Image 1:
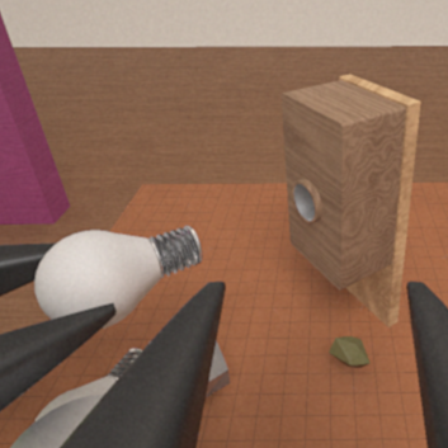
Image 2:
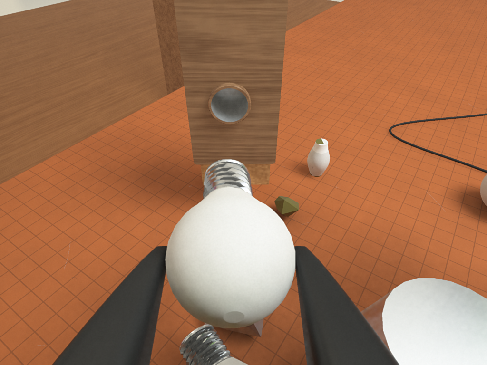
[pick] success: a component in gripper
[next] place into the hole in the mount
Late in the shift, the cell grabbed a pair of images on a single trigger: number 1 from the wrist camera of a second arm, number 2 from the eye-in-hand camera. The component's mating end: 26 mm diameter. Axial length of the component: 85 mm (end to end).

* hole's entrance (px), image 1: (304, 202)
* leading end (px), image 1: (194, 244)
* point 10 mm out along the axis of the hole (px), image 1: (292, 206)
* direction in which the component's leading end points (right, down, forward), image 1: [0.78, -0.27, 0.56]
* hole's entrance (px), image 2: (229, 105)
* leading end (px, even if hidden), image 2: (227, 176)
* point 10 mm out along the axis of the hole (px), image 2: (229, 112)
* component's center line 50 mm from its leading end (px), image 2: (230, 244)
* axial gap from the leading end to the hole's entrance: 81 mm
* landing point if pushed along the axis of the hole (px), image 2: (229, 107)
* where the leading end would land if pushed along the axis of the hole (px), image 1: (304, 203)
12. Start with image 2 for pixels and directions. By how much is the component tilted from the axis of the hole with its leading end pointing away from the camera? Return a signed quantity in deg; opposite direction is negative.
3.7
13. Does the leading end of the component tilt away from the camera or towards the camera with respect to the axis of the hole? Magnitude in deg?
away, 3.7°
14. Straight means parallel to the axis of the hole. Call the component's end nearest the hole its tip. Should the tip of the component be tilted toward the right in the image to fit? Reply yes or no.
yes
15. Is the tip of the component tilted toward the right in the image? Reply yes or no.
no
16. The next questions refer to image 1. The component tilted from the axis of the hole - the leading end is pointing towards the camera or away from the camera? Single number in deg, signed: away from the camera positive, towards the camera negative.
4.6
